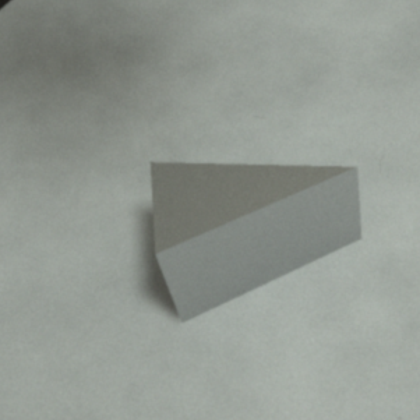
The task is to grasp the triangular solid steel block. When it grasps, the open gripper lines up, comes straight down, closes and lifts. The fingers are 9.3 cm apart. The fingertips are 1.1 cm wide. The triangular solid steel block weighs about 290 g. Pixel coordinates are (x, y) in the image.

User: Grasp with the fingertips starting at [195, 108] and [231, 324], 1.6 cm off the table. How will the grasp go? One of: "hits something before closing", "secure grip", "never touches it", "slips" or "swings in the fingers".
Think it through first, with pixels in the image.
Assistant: Way in: clear.
The fingers overlap it by 1.9 cm from their tips.
Width at the pads: 3.1 cm
Once gripped, the pads press on it about 15° from head-on.
Weight: about 290 g
Center of mass: [232, 229], 0.5 cm horizontally from the middle of where it's gripped
The pads can hold that.
Answer: secure grip
